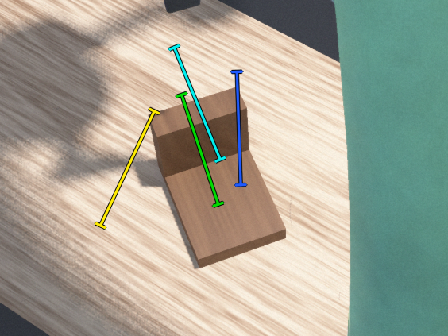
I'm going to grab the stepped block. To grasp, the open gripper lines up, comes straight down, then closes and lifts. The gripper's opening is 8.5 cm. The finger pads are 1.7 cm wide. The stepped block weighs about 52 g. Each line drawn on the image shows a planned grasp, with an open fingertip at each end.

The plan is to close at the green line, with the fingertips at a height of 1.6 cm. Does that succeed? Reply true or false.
true
